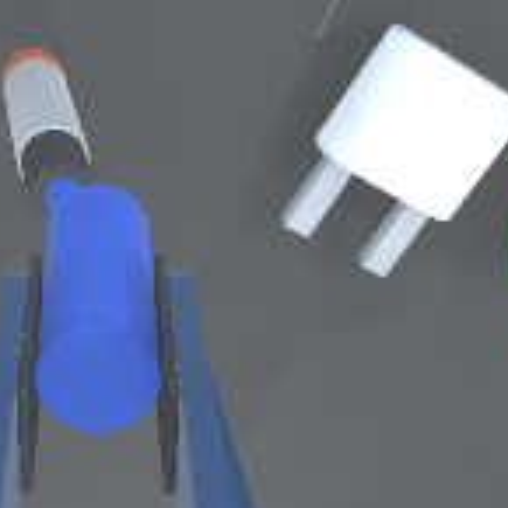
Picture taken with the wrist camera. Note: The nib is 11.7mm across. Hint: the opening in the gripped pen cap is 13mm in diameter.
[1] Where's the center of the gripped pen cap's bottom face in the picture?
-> (98, 229)
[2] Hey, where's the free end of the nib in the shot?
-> (68, 220)
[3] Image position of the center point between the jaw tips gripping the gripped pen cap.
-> (98, 300)
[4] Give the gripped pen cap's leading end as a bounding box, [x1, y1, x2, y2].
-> [48, 184, 147, 273]
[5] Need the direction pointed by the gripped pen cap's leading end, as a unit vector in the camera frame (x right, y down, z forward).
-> [0.00, -0.47, 0.88]
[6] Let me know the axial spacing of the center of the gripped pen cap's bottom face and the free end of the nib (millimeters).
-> 5 mm
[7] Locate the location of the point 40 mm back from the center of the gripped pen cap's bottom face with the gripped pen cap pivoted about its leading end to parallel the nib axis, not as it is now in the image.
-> (138, 364)
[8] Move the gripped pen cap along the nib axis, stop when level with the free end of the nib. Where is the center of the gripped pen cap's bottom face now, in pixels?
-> (94, 217)
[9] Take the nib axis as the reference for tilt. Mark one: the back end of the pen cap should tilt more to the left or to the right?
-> right
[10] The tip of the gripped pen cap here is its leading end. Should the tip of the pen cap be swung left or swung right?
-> It should be swung left.
